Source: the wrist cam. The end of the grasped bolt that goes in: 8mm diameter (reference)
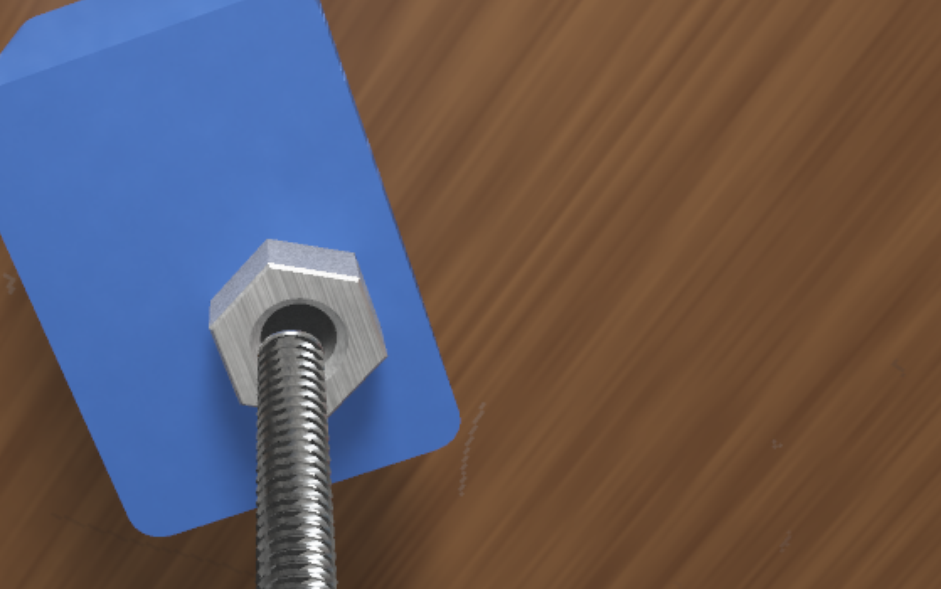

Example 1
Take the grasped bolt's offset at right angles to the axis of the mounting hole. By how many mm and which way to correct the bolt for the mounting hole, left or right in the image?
1 mm right
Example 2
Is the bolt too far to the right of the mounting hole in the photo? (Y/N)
N
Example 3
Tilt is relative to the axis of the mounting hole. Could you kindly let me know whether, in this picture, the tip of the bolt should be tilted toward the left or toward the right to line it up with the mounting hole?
The tip should be tilted toward the left.
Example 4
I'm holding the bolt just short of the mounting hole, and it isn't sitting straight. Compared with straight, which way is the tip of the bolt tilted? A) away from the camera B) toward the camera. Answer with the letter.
B
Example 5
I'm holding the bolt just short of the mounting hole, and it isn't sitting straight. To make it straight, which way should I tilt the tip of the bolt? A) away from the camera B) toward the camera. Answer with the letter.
A
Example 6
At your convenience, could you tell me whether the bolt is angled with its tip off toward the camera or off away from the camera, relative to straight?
Toward
